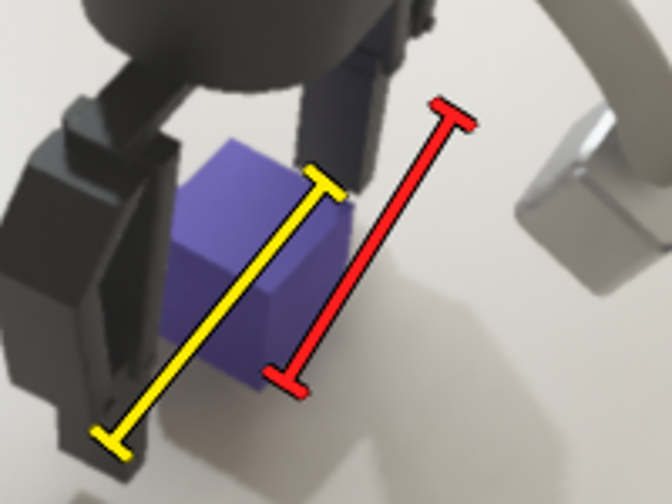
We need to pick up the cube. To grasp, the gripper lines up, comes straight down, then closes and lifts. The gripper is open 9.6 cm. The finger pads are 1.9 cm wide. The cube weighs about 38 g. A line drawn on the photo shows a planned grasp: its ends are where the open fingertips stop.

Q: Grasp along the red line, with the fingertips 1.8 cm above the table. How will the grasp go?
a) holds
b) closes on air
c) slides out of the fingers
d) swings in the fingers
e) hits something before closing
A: c
